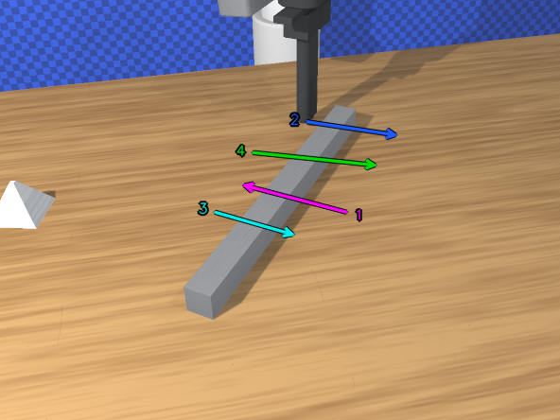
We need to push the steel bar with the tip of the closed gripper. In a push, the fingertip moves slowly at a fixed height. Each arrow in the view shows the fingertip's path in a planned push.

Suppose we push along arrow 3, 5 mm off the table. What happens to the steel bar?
It slides, and turns counterclockwise by about 15° (seen from above).

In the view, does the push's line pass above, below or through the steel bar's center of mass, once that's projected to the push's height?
Below it

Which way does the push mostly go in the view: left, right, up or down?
right
